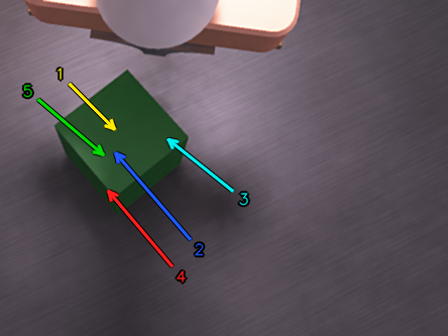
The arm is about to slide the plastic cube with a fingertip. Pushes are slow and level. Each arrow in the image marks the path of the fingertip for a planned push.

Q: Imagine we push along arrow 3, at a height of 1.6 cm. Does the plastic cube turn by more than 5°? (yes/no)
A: yes
